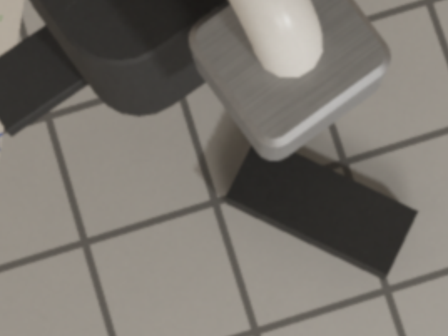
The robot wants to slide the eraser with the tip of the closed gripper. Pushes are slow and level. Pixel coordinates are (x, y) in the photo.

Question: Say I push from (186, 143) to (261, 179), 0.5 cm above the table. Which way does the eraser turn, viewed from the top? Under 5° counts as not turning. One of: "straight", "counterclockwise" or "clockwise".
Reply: straight
